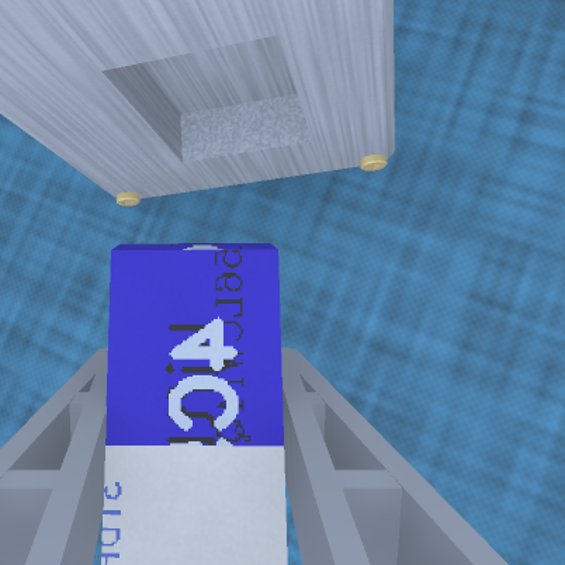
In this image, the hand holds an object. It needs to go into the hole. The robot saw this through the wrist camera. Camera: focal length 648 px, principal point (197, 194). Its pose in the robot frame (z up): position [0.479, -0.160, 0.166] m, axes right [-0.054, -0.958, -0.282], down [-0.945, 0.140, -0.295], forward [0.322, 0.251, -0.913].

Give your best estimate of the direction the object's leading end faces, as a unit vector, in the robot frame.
[0.99, -0.08, 0.08]
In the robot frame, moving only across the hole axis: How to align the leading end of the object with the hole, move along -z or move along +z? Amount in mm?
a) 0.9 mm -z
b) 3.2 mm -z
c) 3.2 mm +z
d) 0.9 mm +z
d
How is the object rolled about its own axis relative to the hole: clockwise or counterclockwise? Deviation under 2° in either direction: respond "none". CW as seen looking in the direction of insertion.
Clockwise
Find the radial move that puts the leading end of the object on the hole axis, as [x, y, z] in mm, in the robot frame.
[0.0, -6.5, 0.9]
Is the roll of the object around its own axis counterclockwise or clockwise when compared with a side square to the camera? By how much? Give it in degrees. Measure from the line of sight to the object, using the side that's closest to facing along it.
Counterclockwise, 2°
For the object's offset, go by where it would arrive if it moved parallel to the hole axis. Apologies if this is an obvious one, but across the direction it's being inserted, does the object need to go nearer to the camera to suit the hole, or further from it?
nearer
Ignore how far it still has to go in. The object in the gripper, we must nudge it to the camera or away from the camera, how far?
To the camera, 2.5 mm.
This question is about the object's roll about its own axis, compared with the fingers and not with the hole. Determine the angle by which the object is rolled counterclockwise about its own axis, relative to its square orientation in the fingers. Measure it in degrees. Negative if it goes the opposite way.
2
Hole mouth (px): (221, 111)
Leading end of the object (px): (199, 259)
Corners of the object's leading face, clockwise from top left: (119, 243), (269, 242), (257, 271), (148, 271)
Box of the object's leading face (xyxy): [119, 242, 269, 271]
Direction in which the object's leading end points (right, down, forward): [0.00, -0.97, 0.23]
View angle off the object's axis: 82°
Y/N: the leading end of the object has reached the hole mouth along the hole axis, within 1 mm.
No
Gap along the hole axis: 29.2 mm
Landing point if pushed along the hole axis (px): (191, 118)
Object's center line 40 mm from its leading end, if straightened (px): (212, 492)
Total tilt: 6°
